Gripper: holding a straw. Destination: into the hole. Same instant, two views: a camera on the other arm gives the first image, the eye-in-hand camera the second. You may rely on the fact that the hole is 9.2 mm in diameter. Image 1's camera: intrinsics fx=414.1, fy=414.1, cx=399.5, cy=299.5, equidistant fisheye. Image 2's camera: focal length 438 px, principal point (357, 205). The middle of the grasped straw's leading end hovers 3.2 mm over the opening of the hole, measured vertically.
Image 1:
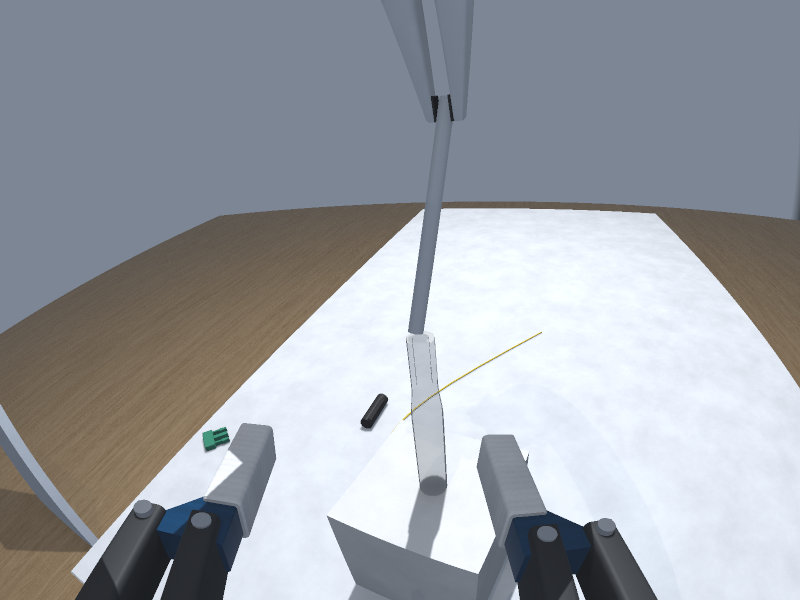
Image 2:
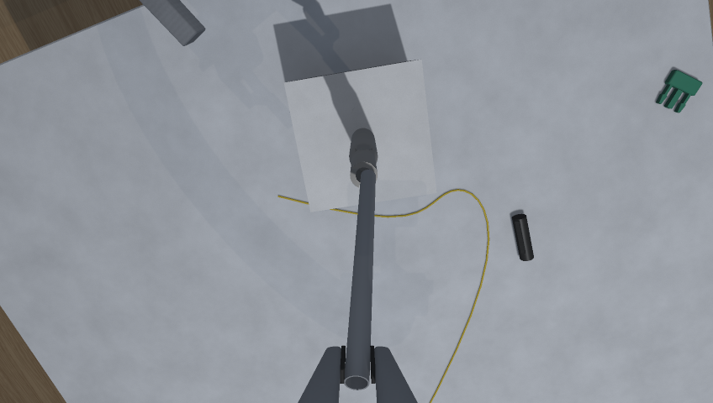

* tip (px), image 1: (415, 332)
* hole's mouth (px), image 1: (420, 338)
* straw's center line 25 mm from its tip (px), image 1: (422, 286)
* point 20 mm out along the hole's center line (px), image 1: (417, 304)
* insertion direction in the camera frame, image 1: [0.10, 0.90, 0.43]
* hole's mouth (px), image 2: (363, 175)
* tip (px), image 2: (368, 176)
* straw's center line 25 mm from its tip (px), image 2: (366, 202)
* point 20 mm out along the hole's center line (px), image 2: (363, 184)
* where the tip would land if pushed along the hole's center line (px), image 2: (368, 174)
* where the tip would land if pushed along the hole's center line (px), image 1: (416, 337)
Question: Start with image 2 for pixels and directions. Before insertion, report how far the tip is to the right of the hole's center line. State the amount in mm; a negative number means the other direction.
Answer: +2.5
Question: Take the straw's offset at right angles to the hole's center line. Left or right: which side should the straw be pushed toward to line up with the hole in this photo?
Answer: left
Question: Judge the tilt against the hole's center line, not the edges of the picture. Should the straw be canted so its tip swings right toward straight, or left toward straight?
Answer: Left
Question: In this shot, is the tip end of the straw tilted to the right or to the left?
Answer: It's tilted to the right.
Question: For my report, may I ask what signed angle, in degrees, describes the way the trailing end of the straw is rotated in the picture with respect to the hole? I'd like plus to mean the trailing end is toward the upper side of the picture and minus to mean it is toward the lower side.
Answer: -19°
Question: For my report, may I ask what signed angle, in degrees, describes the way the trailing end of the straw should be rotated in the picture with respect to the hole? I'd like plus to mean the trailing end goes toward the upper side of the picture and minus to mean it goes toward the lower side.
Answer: +19°
